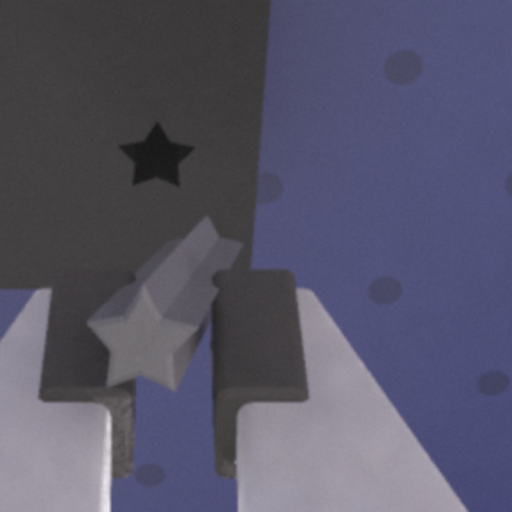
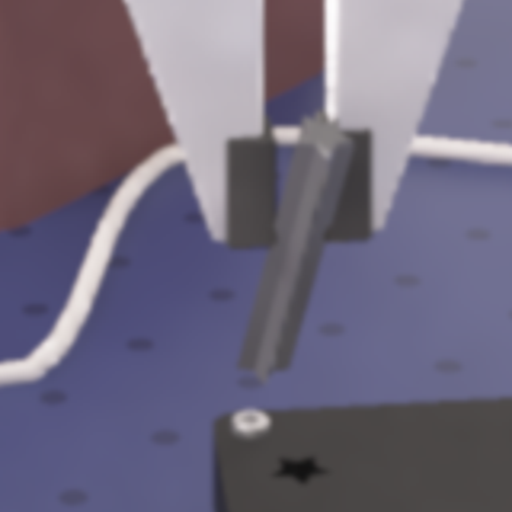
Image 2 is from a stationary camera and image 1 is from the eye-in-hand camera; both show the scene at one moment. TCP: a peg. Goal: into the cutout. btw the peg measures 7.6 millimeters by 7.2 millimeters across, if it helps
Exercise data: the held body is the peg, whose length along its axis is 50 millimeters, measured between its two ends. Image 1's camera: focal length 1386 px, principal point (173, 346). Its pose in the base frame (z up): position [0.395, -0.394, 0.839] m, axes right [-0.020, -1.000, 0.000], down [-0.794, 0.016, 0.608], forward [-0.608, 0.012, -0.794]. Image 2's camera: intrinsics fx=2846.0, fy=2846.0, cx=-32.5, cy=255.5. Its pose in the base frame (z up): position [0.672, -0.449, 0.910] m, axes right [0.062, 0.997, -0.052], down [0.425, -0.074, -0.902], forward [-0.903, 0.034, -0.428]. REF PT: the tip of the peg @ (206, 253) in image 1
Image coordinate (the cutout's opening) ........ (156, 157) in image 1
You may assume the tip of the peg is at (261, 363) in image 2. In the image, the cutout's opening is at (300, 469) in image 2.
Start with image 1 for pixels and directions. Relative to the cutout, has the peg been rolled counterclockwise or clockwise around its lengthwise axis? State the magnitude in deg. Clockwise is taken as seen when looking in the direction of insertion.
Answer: Counterclockwise, 2°
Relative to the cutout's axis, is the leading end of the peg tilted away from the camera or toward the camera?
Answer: Away
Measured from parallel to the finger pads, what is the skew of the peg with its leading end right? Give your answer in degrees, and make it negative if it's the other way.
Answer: +6
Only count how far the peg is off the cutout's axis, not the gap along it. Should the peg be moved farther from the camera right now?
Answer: No
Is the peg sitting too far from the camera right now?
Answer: Yes
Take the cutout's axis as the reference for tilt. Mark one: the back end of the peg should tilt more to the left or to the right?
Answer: right
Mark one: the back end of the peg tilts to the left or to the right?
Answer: left
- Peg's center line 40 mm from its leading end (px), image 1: (158, 319)
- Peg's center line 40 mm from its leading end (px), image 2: (311, 183)
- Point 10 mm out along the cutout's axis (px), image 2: (299, 408)
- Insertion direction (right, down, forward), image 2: [0.05, 0.90, 0.43]
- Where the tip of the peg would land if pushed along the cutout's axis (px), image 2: (262, 466)
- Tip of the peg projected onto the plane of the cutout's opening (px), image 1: (203, 170)
